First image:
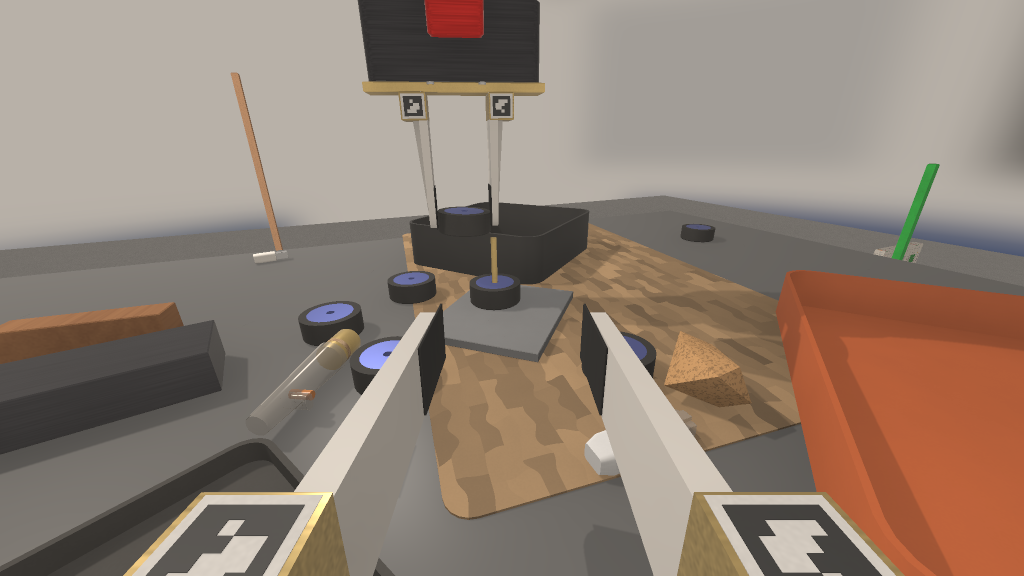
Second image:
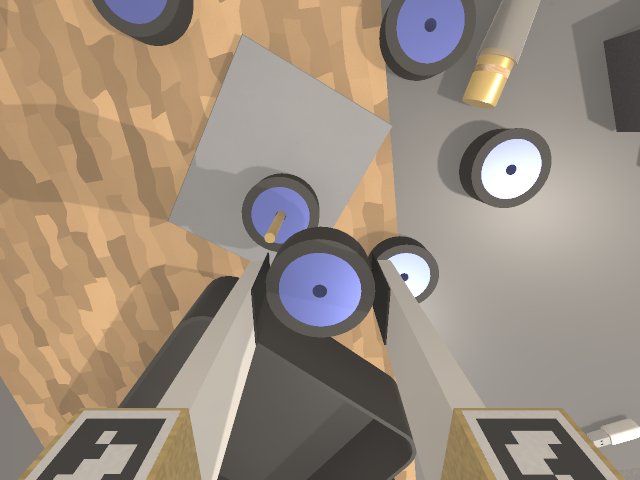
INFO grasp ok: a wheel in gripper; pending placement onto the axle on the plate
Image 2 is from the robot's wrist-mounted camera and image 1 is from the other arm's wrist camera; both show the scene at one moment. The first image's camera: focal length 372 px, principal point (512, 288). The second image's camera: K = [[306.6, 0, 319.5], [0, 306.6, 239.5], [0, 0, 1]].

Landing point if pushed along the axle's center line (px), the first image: (464, 234)
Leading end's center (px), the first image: (464, 231)
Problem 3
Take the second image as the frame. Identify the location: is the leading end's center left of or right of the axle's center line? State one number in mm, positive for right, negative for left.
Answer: 24
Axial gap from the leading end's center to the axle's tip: 3 mm
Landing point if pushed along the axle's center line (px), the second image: (321, 269)
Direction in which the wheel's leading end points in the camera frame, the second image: [0.05, -0.33, 0.94]
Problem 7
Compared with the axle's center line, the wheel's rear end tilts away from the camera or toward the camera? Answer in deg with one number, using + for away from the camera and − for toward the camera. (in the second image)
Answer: 1
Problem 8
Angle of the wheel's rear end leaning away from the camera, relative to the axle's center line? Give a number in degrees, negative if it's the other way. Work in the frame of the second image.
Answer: 1
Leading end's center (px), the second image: (321, 272)
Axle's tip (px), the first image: (493, 237)
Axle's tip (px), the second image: (269, 238)
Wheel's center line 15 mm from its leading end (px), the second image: (319, 290)
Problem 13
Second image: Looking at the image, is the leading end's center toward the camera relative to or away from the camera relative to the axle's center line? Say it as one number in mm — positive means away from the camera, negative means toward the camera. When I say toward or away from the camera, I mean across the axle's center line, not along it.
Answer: 9
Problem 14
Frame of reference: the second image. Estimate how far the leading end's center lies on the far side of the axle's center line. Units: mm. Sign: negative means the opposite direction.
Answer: 9
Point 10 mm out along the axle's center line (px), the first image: (493, 224)
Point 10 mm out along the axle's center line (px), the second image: (265, 246)
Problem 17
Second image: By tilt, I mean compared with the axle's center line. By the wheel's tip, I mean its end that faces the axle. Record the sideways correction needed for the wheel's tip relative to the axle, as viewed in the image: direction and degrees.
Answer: Left, 3°
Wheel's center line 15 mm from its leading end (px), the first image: (464, 212)
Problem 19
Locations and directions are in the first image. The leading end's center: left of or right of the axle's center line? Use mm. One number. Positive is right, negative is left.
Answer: -22
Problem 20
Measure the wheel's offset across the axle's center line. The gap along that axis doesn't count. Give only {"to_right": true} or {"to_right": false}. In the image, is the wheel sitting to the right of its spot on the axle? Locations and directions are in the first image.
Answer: {"to_right": false}
